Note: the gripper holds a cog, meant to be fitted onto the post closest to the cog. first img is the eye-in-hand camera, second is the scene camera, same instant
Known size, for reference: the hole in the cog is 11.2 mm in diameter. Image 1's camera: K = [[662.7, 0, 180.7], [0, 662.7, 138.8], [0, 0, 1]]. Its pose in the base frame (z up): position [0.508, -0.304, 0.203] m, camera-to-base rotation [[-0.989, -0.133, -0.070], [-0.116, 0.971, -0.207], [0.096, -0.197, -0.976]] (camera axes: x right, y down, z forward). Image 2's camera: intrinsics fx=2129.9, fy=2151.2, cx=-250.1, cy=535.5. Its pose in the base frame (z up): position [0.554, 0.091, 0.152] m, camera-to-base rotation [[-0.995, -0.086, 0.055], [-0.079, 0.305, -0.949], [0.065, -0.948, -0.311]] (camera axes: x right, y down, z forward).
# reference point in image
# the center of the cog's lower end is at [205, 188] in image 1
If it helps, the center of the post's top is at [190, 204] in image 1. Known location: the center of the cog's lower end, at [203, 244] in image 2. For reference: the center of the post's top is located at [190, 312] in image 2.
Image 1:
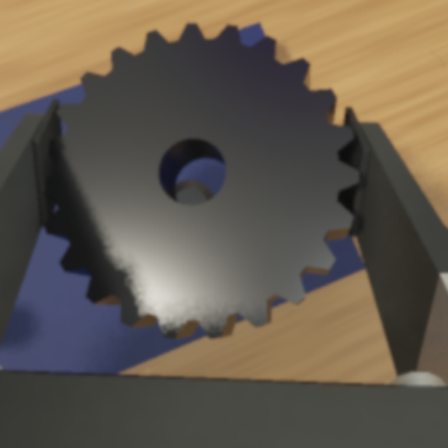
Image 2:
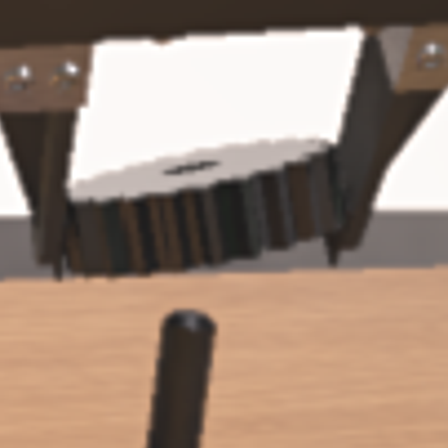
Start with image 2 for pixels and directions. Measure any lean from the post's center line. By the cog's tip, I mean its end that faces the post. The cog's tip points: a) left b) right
b
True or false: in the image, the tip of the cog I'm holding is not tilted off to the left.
True
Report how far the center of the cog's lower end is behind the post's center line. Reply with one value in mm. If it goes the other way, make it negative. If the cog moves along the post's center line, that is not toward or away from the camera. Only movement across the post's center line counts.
2.0
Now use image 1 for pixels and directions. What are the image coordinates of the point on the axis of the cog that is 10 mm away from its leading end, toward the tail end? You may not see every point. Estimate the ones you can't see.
[196, 177]
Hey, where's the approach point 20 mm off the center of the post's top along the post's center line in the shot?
[203, 193]
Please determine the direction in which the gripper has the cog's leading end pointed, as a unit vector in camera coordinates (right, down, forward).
[0.18, 0.25, 0.95]
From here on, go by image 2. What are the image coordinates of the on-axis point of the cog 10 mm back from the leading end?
[195, 192]
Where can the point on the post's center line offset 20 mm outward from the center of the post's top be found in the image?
[204, 208]
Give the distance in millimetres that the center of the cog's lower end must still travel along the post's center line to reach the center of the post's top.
12.9 mm
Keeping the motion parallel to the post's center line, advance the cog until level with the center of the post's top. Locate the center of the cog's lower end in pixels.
[195, 311]
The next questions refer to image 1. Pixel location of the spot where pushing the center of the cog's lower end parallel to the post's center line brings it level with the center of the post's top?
[196, 196]
